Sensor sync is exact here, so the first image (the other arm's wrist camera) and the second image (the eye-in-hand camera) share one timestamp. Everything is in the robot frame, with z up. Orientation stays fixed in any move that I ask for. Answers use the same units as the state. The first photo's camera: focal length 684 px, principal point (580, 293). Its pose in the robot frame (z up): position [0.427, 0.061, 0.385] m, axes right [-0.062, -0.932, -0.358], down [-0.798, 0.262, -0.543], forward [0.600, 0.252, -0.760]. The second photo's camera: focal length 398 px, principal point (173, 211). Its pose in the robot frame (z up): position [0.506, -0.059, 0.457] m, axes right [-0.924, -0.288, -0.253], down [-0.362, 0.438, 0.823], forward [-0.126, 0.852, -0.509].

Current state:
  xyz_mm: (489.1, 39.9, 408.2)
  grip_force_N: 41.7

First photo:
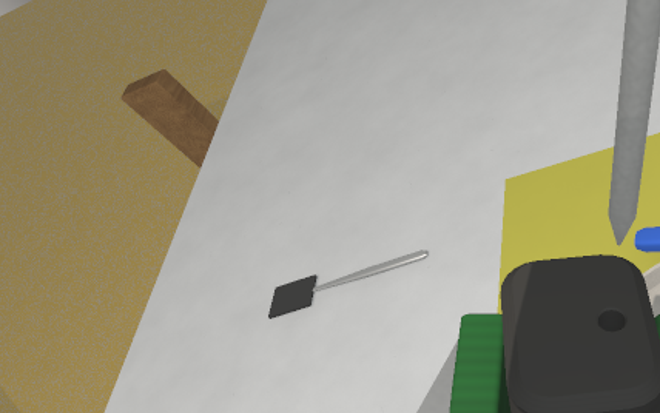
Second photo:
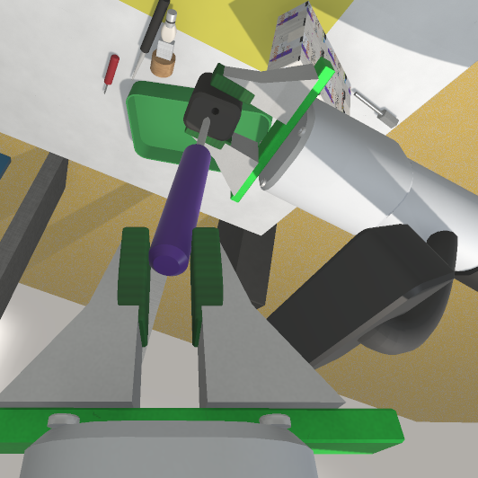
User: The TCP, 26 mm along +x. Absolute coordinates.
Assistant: (515.1, 39.9, 408.2)

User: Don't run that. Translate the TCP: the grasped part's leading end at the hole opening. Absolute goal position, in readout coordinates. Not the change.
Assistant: (485.6, 44.8, 397.8)
